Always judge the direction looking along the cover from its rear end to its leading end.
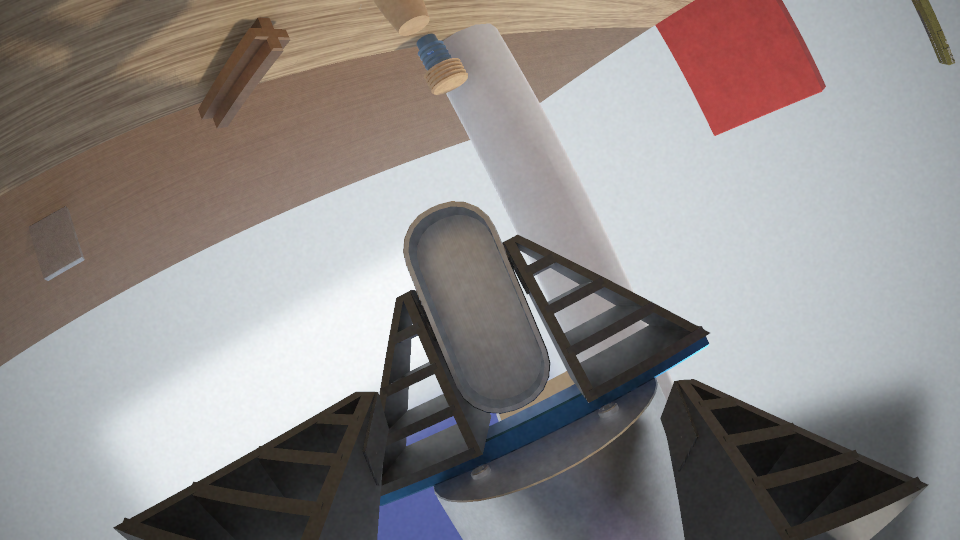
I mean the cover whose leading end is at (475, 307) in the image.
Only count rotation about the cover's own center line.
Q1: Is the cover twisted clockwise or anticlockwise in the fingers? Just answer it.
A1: anticlockwise
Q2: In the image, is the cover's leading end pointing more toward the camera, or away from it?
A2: toward
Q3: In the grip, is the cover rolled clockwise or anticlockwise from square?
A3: anticlockwise
